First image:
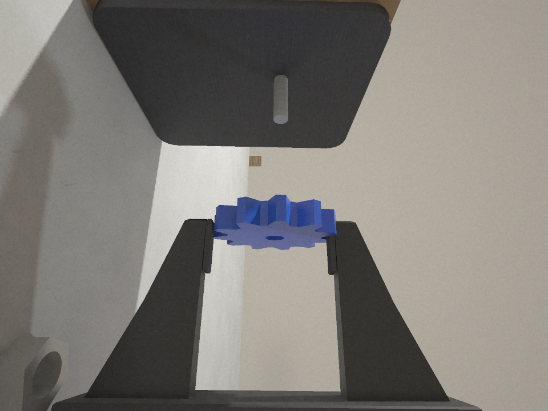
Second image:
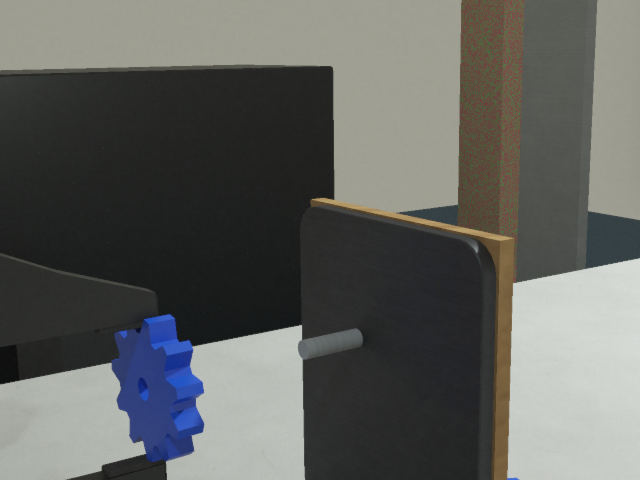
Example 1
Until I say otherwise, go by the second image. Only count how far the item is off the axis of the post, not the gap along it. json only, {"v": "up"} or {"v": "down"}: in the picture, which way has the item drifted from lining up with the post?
{"v": "down"}
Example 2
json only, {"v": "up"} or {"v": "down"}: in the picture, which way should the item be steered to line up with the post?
{"v": "up"}
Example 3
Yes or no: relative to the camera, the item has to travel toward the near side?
Yes
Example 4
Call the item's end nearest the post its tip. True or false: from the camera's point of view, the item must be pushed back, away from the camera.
False
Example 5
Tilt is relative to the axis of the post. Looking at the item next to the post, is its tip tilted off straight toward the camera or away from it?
Its tip is tilted off away from the camera.
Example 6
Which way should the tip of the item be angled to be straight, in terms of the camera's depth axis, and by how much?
Toward the camera, 2°
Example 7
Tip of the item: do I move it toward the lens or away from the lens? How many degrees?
Toward the lens, 2°
